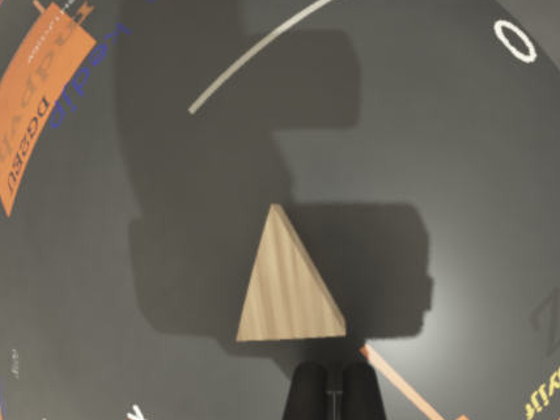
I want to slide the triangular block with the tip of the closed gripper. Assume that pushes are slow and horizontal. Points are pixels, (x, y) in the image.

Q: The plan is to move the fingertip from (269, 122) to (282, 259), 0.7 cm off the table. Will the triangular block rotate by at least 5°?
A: No

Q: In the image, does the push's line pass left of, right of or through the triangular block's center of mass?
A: Through it

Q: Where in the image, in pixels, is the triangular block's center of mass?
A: (286, 291)
